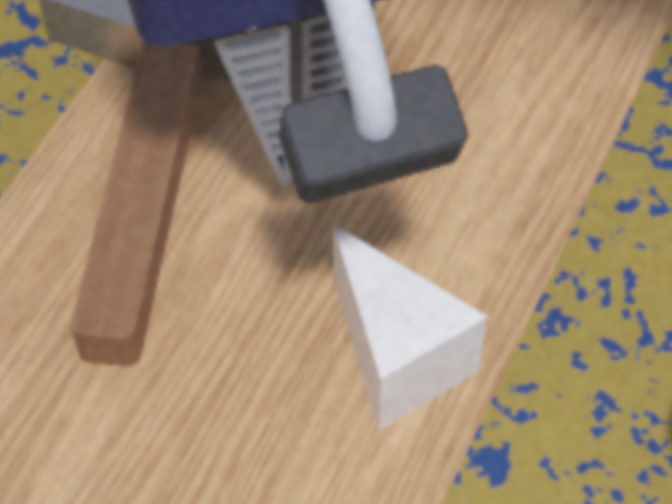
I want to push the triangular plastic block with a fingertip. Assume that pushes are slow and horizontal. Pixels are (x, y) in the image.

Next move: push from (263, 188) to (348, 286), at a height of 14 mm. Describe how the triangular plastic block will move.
It slides along with almost no turn.
